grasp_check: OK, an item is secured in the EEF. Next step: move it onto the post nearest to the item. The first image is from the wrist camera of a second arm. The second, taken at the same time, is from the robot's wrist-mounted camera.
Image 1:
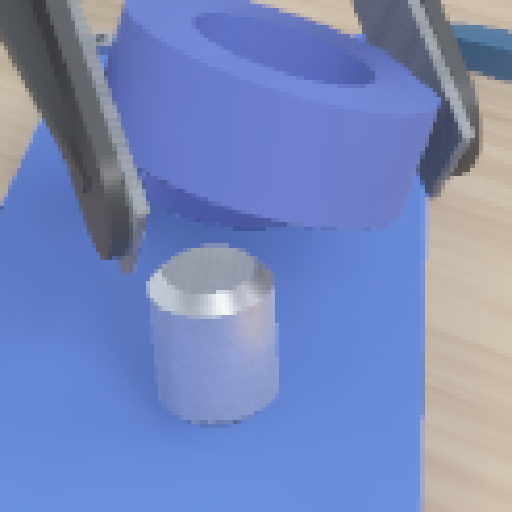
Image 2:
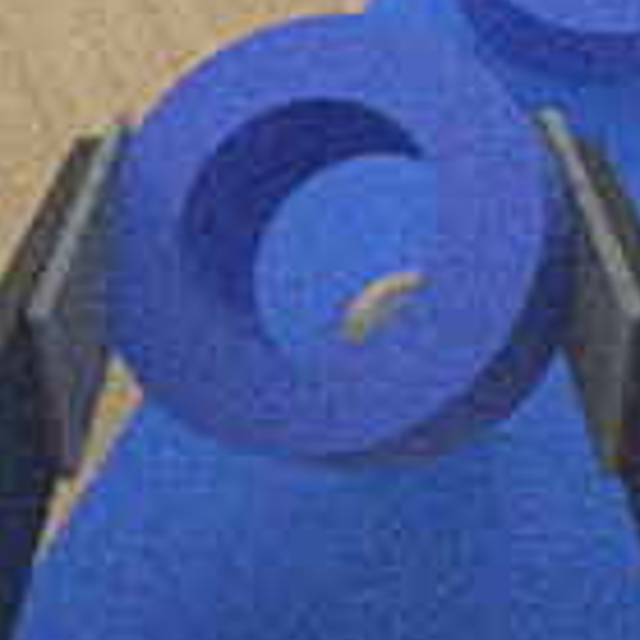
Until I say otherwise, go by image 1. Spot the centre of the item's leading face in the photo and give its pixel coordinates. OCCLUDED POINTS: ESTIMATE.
[249, 161]
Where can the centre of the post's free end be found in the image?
[209, 269]
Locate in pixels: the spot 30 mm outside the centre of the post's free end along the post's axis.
[190, 41]
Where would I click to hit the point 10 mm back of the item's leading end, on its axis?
[274, 82]
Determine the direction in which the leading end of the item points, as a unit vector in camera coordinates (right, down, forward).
[-0.32, 0.90, 0.28]
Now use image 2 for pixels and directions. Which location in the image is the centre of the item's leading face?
[368, 266]
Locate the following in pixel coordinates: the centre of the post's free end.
[420, 333]
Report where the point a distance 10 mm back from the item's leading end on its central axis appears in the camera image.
[323, 237]
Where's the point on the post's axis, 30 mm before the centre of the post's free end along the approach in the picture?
[441, 241]
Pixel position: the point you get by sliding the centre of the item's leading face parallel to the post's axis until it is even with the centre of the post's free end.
[366, 309]
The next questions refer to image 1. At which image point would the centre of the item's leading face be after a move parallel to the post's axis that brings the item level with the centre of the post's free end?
[257, 270]
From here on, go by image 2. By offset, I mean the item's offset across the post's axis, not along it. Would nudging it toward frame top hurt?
Yes
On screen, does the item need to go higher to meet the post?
No
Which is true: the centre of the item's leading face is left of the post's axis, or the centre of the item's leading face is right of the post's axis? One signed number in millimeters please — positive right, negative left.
-5.2
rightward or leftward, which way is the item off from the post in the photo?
leftward
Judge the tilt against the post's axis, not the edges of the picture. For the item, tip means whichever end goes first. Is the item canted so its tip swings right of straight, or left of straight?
Right
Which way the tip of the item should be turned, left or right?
It should be turned to the left.
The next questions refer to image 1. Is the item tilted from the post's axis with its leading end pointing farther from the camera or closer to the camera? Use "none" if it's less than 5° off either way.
Closer
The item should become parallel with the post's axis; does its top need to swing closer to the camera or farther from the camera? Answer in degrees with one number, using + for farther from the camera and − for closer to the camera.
-8.3
